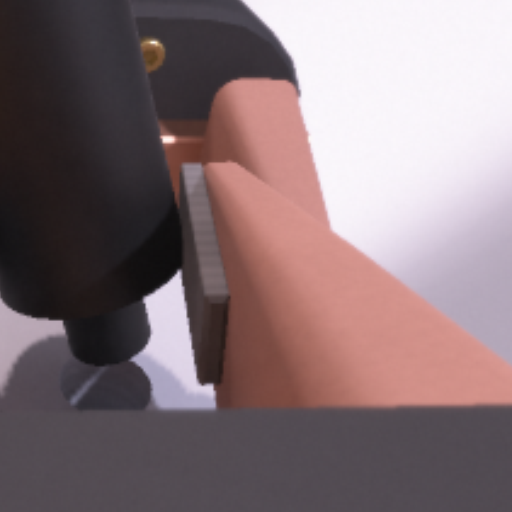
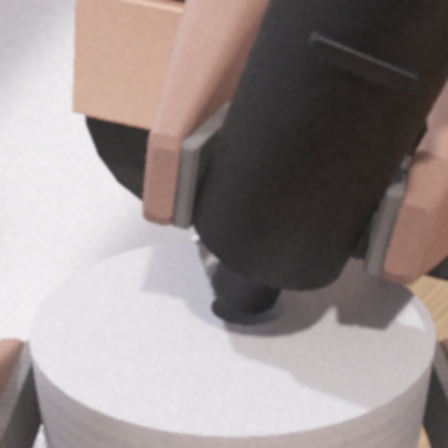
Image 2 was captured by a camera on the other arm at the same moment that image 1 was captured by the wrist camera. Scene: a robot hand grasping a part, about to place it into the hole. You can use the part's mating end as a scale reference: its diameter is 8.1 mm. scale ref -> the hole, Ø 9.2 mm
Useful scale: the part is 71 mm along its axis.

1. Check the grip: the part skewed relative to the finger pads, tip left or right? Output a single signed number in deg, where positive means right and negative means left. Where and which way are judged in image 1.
13
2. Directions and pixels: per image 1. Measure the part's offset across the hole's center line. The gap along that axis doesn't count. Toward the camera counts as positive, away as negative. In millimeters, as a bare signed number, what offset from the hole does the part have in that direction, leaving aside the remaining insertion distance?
-2
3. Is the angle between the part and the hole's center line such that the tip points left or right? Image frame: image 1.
right
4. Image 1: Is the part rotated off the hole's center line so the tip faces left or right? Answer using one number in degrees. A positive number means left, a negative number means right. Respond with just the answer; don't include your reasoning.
-23
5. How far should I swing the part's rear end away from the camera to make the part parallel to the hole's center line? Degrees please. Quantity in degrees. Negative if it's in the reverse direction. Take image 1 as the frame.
-5
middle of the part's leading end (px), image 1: (111, 341)
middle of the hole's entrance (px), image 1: (105, 384)
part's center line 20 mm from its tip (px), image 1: (63, 157)
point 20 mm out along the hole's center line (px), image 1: (142, 217)
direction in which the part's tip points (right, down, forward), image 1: [0.22, 0.90, 0.39]
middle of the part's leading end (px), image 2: (243, 290)
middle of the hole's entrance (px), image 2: (247, 307)
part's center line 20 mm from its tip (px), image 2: (309, 147)
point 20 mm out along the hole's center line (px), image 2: (250, 145)
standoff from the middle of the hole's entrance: 3 mm
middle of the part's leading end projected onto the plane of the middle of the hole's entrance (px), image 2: (242, 315)
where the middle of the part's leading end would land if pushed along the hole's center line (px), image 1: (105, 367)
